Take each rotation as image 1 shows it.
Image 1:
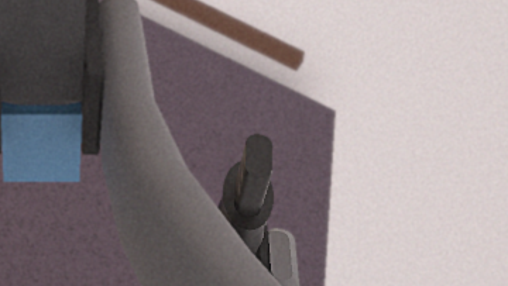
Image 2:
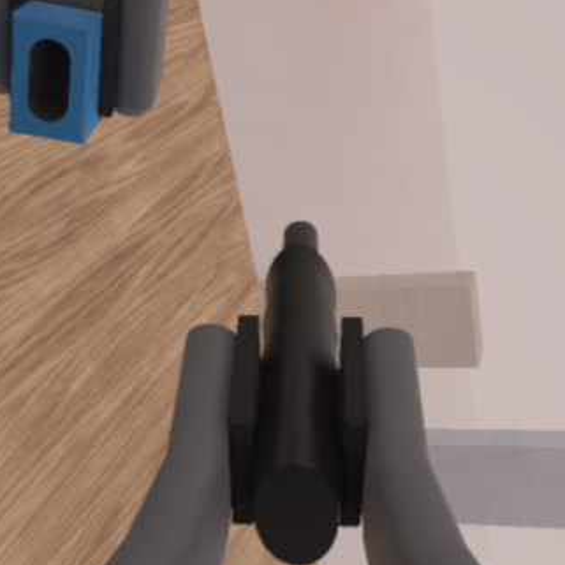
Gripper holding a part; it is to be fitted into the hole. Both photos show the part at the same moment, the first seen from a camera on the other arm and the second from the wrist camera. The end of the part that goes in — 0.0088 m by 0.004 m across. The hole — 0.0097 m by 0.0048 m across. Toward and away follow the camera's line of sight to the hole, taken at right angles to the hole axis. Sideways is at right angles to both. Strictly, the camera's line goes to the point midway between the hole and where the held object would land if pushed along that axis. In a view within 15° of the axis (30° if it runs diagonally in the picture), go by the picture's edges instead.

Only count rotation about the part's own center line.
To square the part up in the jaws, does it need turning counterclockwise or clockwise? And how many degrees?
4° counterclockwise
